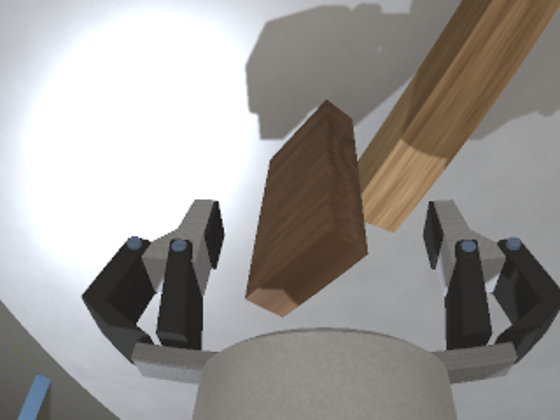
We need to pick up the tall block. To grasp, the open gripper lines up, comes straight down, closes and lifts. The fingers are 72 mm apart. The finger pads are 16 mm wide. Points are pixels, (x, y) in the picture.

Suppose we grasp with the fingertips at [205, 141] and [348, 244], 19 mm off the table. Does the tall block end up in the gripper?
Yes.
